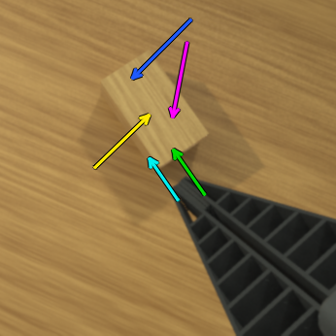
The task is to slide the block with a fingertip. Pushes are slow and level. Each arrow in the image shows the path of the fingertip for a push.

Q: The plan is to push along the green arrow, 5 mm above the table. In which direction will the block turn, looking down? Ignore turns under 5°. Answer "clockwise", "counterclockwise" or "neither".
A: neither

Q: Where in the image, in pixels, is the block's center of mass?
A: (151, 112)
